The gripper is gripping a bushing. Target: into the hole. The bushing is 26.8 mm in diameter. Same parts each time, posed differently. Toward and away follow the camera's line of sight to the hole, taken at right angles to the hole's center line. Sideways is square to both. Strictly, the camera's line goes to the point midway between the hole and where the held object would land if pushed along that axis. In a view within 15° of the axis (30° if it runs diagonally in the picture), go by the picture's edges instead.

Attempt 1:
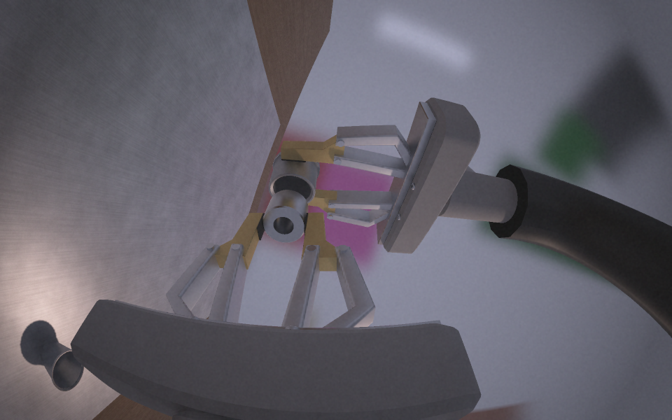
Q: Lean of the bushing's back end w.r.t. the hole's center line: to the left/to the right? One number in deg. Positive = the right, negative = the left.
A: -3
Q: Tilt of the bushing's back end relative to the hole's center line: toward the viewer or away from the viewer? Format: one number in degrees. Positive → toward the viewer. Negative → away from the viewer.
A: 20
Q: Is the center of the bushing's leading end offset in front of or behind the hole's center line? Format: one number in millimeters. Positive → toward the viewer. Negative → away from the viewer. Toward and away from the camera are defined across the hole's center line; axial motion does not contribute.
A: -2
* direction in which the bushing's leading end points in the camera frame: [-0.02, -0.50, 0.86]

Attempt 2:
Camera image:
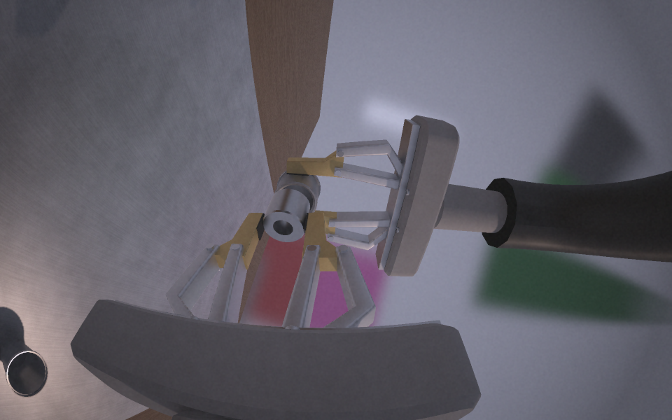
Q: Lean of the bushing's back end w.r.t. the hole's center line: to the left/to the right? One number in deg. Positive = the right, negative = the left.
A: -2
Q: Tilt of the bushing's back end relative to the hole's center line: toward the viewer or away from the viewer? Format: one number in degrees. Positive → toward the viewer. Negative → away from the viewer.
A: -11
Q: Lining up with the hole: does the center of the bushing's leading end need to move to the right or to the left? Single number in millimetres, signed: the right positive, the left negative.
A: 3
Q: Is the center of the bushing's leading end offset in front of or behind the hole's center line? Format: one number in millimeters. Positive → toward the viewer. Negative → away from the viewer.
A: 7
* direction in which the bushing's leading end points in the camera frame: [0.07, -0.64, 0.77]

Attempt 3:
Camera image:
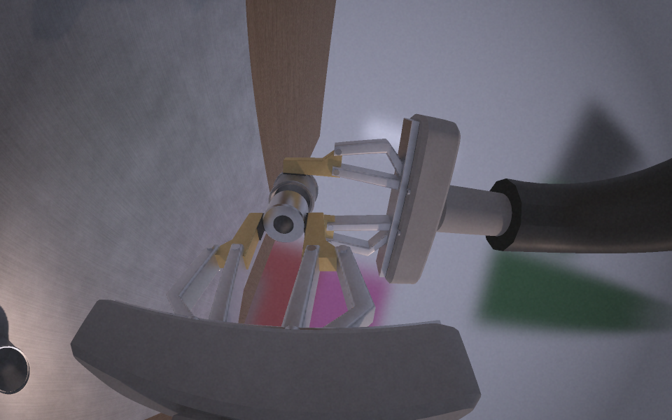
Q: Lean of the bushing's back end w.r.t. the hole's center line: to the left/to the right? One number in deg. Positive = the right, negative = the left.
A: 0
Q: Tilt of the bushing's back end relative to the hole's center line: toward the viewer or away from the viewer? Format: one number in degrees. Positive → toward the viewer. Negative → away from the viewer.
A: 0
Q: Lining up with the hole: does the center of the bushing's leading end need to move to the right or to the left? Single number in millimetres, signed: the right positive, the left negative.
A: 0
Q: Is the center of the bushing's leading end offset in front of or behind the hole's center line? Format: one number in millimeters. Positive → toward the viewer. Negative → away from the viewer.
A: 0
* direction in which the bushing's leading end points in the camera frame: [-0.02, -0.43, 0.90]

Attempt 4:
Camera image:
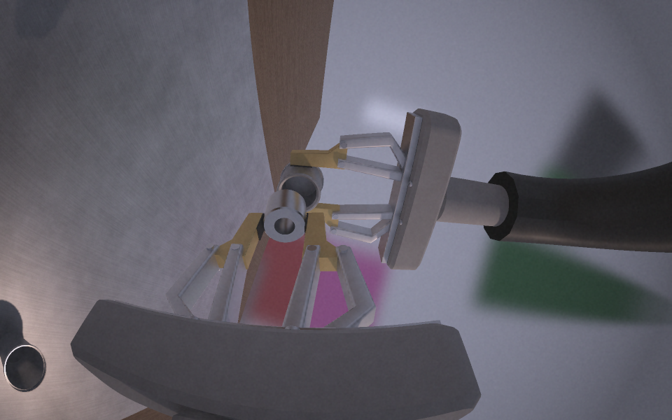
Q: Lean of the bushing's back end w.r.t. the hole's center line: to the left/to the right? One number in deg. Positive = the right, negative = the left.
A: 6
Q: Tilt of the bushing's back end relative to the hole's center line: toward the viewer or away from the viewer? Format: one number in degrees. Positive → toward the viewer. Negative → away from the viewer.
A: -1
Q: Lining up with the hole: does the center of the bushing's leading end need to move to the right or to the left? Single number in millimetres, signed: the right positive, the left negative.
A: 6
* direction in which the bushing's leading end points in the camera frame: [-0.12, -0.54, 0.83]

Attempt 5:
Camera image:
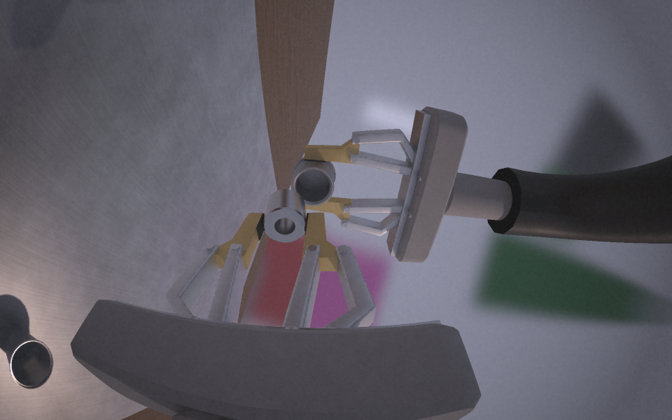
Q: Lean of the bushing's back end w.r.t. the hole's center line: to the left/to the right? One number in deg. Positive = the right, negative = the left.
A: 8
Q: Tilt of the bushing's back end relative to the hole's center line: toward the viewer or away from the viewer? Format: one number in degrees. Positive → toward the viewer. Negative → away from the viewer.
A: -2
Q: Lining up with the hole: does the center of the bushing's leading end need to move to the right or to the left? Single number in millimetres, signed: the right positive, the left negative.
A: 15
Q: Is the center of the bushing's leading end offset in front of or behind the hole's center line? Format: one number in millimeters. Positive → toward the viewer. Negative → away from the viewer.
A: -5
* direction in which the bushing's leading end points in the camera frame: [-0.14, -0.55, 0.82]

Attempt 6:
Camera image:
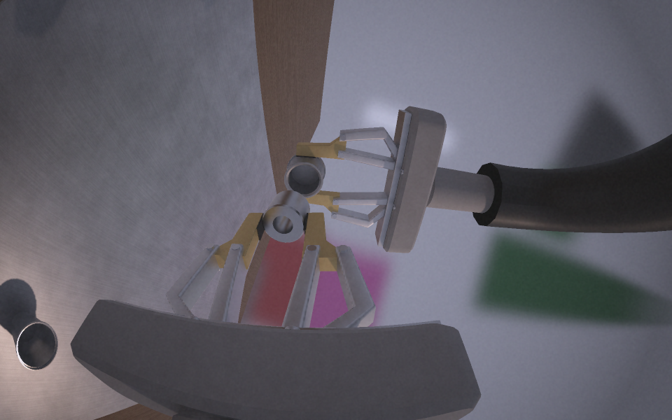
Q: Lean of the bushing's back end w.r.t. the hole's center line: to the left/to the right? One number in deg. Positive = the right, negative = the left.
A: -5
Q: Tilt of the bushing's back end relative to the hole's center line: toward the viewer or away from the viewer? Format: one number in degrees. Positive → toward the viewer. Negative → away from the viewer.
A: 1
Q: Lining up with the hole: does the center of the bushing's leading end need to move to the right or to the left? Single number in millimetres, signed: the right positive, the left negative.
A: 4
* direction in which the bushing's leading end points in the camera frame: [0.05, -0.45, 0.89]

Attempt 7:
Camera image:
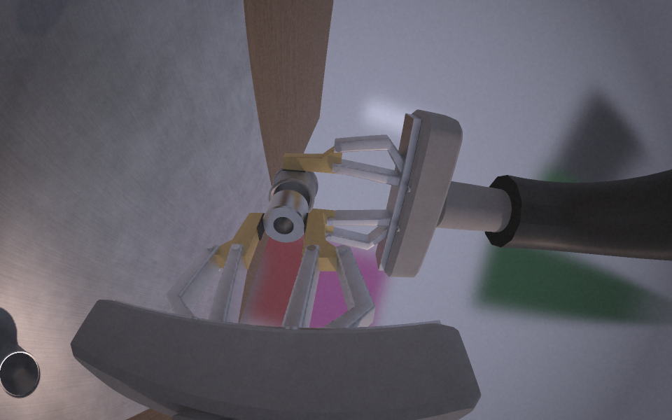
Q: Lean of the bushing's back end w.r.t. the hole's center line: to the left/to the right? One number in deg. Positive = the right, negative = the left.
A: 0
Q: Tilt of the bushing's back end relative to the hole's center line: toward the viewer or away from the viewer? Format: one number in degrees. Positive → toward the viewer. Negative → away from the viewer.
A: 0
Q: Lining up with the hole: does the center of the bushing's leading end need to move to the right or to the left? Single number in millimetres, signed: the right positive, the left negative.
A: 0
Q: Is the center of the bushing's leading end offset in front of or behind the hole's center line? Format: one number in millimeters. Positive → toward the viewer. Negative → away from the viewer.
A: 0
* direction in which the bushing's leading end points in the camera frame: [-0.02, -0.50, 0.86]
